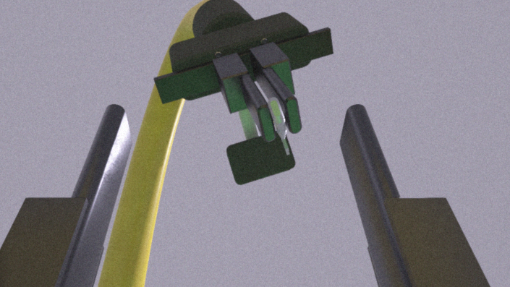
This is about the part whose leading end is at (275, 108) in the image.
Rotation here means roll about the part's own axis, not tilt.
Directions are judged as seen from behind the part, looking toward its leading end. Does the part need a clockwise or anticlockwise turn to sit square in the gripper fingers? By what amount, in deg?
0°
